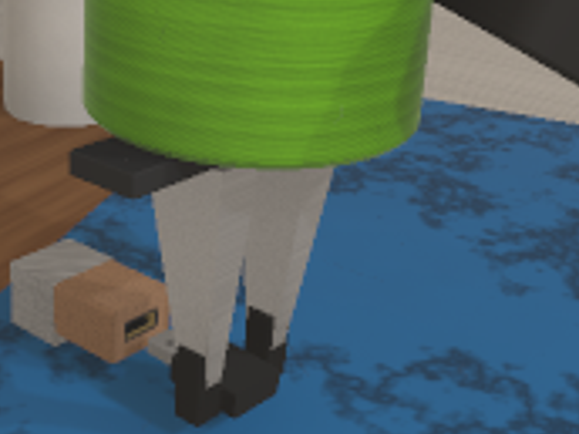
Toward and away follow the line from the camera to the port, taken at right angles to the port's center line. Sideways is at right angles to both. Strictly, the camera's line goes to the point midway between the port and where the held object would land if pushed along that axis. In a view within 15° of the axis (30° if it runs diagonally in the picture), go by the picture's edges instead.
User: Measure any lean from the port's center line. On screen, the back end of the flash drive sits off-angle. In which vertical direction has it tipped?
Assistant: Down
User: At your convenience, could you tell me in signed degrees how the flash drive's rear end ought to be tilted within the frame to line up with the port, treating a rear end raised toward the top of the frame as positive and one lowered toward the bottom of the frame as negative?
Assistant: +3°
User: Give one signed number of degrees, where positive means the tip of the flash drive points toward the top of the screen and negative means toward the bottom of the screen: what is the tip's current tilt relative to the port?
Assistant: 3
